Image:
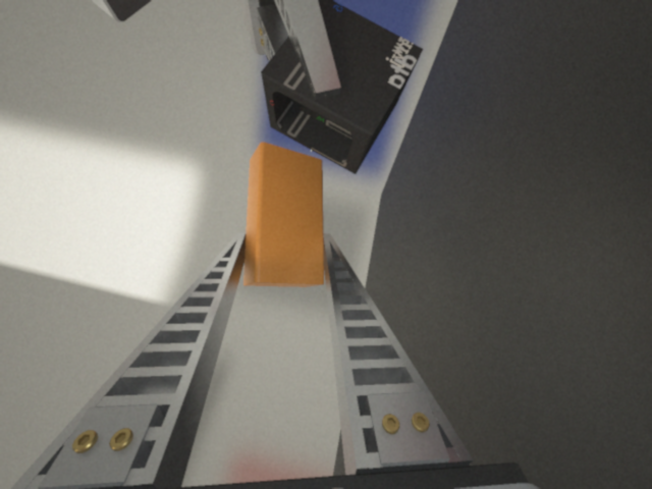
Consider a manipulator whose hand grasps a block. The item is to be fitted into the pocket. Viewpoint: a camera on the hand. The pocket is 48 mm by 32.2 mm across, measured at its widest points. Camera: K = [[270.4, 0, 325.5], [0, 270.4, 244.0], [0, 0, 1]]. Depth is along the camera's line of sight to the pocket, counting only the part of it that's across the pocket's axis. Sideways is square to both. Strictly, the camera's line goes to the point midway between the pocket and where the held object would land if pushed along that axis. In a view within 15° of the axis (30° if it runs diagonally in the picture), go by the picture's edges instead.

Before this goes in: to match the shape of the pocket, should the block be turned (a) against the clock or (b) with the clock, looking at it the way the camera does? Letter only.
a

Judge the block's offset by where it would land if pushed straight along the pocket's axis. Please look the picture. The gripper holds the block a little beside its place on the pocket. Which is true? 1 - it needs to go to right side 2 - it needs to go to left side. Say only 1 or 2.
1

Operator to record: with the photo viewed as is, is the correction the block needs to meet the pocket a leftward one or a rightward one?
Rightward

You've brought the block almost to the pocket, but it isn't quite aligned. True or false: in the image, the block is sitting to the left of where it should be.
True

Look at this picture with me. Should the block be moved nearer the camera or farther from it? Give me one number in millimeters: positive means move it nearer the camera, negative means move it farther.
+25.3 mm

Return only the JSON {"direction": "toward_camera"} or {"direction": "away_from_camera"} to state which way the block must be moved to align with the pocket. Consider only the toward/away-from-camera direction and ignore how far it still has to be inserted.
{"direction": "toward_camera"}

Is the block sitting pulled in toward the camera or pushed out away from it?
Pushed out away from the camera, 25.3 mm.

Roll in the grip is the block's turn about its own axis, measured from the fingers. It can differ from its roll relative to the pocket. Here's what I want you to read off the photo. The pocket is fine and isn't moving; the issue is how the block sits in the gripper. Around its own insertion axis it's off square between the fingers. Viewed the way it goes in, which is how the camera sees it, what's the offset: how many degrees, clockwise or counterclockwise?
25.9 degrees clockwise

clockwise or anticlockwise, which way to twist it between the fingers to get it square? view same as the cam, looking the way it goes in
anticlockwise

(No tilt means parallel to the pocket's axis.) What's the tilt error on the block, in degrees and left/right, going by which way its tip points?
28.2° left
